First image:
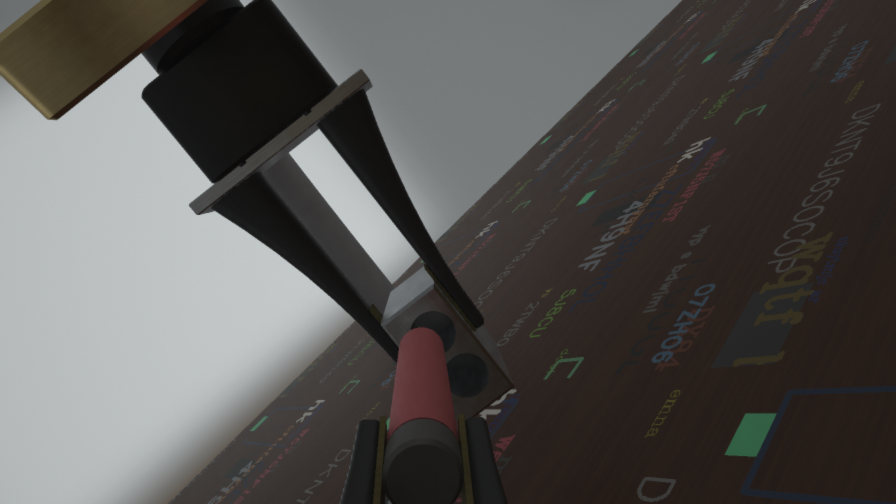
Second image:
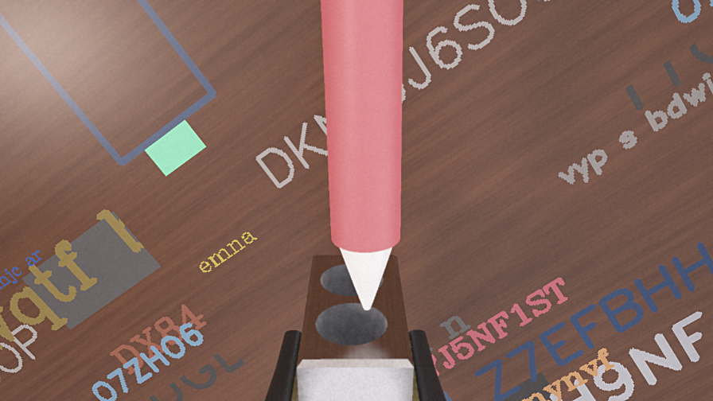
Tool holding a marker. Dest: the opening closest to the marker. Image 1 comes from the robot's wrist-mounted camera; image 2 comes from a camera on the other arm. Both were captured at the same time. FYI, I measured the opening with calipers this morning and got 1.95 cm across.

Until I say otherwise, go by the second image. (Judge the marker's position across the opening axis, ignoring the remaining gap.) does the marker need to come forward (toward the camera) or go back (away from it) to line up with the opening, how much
back, 2.7 mm
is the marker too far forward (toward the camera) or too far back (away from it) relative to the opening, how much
too far forward, 2.7 mm
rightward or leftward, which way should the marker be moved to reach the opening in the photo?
leftward
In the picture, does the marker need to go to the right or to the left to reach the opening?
It needs to go to the left.
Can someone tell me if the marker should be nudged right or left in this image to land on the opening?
It should be nudged left.
